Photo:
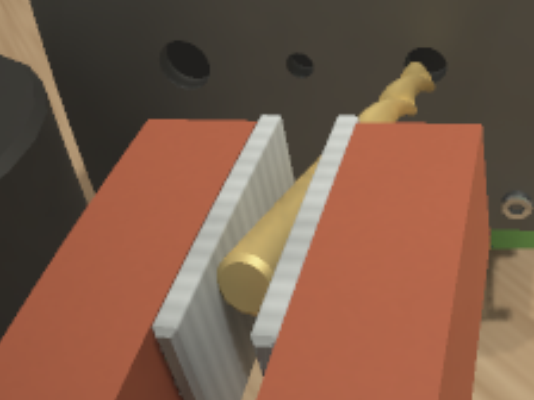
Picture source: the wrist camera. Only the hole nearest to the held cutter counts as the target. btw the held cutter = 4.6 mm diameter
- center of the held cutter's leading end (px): (421, 76)
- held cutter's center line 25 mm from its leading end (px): (375, 131)
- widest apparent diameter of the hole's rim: 43 px
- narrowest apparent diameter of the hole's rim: 36 px
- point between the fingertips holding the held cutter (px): (320, 172)
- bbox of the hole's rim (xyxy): [404, 47, 447, 83]
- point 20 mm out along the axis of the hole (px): (401, 156)
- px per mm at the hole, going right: 7.5
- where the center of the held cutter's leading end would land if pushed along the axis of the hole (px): (425, 63)
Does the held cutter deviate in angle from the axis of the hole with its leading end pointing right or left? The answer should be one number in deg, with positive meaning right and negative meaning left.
7
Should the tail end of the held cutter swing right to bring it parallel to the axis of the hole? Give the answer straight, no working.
yes
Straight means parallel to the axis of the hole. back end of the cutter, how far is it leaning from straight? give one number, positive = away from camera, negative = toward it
-18°
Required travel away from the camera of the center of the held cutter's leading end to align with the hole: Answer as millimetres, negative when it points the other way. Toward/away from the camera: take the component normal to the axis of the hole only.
0.3
